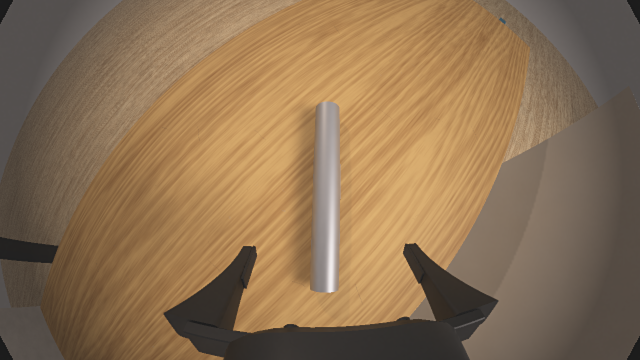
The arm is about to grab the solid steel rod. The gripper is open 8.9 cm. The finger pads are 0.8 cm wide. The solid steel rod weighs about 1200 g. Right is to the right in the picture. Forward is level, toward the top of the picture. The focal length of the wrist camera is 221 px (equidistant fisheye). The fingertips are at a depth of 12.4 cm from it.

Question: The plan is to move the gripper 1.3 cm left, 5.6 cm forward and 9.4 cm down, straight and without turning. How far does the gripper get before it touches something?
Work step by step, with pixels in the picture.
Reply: Path of the gripper's tip: [331, 252] to [312, 191]
Height above the table: 12.1 cm to 2.8 cm
Nothing is in the way.
Answer: All the way
